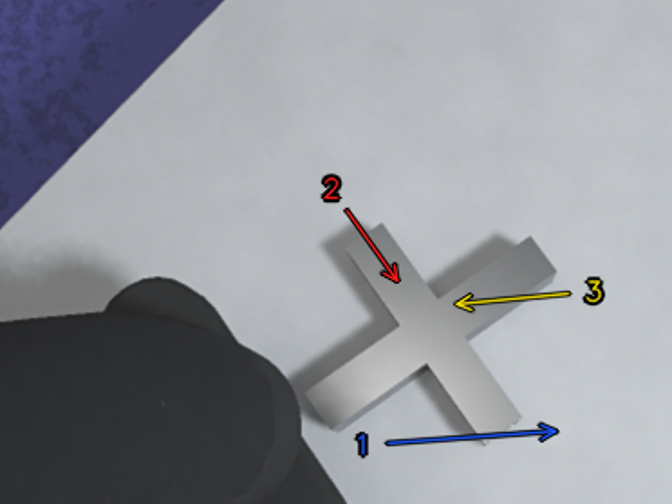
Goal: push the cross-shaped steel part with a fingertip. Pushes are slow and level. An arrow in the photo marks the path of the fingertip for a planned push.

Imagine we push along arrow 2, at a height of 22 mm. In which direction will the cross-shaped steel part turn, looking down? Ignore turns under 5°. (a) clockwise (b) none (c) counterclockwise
b
